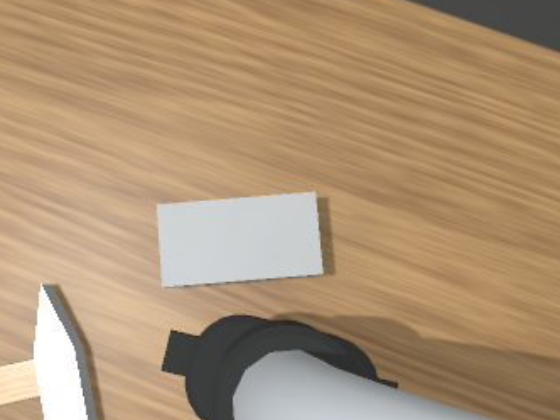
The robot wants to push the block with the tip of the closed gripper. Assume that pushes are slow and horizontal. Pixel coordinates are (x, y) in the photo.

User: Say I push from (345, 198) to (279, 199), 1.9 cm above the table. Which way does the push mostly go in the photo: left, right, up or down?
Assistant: left

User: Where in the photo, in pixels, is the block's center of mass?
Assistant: (239, 241)

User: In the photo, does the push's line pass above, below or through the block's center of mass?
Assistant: Above it

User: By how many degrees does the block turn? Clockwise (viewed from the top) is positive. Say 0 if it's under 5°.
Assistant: -14
